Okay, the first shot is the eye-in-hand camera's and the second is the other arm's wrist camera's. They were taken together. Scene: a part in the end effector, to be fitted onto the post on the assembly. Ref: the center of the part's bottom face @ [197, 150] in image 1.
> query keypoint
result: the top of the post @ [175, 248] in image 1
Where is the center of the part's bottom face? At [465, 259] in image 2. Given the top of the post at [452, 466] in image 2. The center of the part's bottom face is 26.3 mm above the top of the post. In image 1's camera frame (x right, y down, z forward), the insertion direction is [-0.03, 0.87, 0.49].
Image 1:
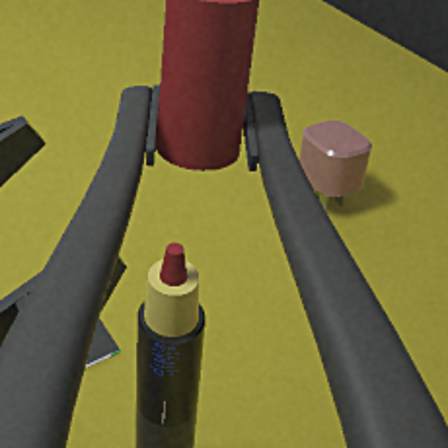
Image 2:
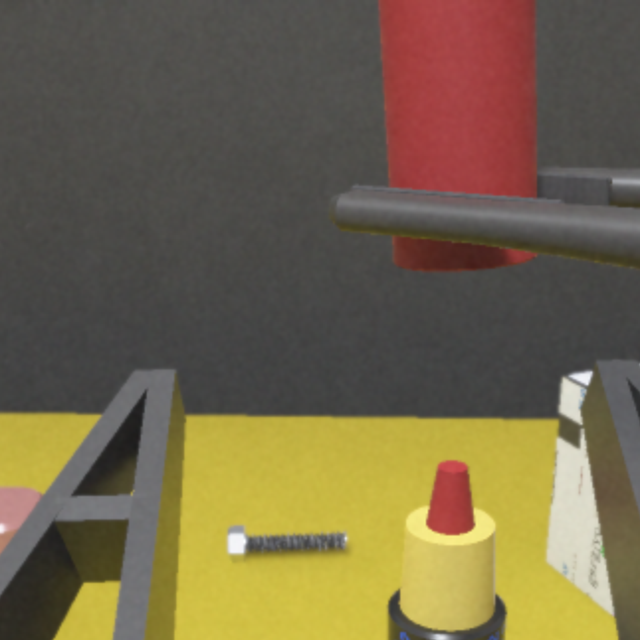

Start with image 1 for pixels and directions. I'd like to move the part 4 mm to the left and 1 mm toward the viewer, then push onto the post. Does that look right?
Not yet. Swing the part's back end 5.5° toward the viewer, pivoting on its bottom. Then make that move, and guide it straight on.
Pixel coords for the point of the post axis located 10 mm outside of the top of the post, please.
[176, 213]
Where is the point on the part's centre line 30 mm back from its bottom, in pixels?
[211, 10]
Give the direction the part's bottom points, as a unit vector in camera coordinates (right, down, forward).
[-0.06, 0.91, 0.40]
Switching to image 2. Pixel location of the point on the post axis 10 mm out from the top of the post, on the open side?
[455, 394]
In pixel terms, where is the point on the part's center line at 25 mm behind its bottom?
[457, 38]
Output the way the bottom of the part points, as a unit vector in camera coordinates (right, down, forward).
[0.08, 0.93, 0.35]
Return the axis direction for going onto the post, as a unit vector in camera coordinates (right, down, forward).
[0.01, 0.91, 0.42]
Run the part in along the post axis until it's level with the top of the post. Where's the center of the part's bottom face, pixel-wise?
[456, 455]
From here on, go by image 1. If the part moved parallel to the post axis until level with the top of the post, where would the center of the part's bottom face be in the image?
[190, 246]
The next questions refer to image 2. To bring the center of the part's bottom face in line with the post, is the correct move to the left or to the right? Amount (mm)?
0 mm
